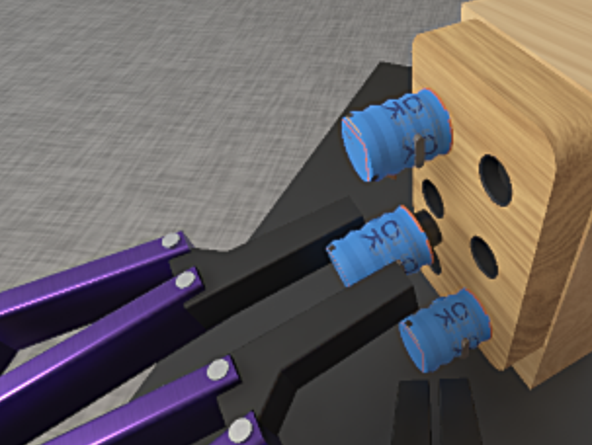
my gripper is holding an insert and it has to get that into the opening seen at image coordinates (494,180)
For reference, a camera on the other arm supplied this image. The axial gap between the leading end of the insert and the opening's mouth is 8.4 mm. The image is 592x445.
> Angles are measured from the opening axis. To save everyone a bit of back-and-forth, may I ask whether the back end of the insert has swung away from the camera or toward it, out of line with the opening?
Away
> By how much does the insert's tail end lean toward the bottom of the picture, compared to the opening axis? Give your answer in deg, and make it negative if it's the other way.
5
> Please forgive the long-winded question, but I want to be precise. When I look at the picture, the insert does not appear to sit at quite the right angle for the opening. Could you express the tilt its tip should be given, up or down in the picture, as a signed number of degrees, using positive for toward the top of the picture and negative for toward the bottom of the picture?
-5°
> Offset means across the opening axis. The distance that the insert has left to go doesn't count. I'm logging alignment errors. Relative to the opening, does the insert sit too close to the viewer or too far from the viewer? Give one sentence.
It sits too far from the viewer.
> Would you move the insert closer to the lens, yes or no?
Yes
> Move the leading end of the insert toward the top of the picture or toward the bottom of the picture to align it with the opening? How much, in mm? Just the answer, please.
Up, 4.1 mm
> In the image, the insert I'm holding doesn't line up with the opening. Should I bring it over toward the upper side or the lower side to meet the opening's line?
upper
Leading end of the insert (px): [432, 225]
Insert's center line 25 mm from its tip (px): [352, 270]
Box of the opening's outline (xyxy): [480, 156, 510, 204]
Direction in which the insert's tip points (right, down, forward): [0.85, -0.47, 0.25]
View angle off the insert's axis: 75°
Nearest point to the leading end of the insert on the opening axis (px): [465, 193]
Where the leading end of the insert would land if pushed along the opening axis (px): [457, 214]
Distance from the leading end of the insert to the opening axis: 26.8 mm
